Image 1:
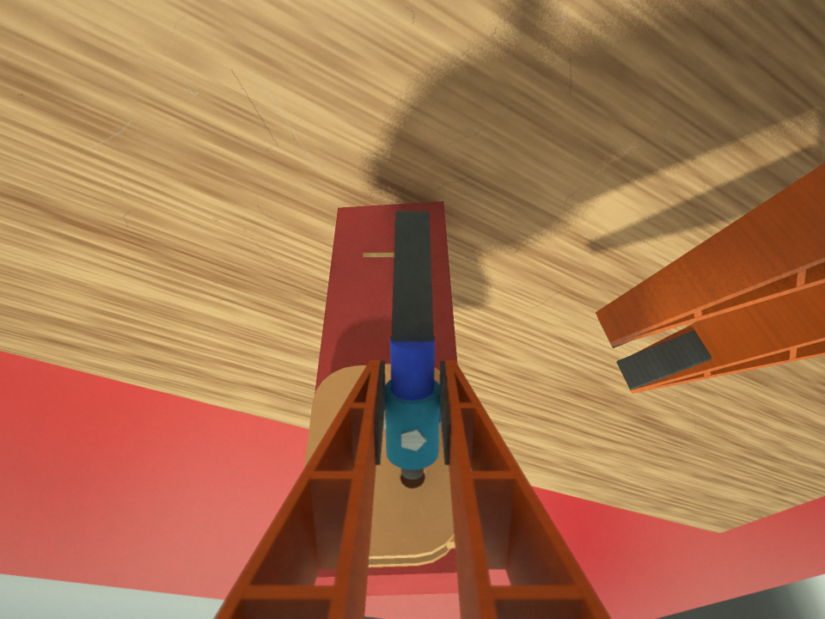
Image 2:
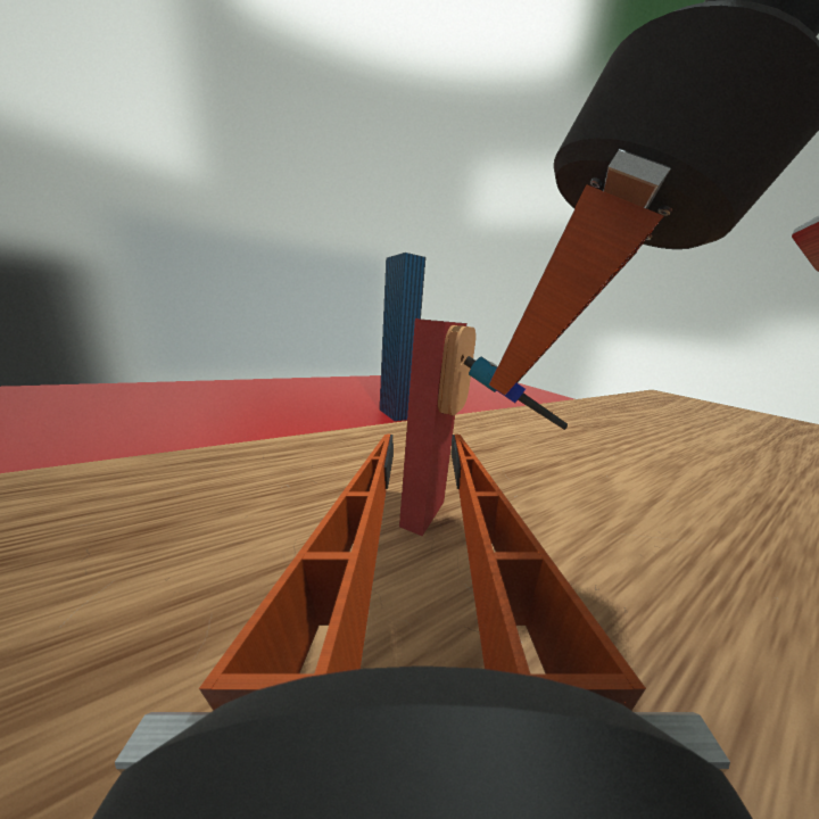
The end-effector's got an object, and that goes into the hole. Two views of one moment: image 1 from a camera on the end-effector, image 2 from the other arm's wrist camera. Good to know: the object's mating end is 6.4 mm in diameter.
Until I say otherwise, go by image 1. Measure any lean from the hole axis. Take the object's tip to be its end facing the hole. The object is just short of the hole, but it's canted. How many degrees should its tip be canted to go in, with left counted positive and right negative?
-7°
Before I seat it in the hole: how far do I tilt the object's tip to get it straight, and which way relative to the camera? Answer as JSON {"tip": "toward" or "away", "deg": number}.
{"tip": "away", "deg": 24}
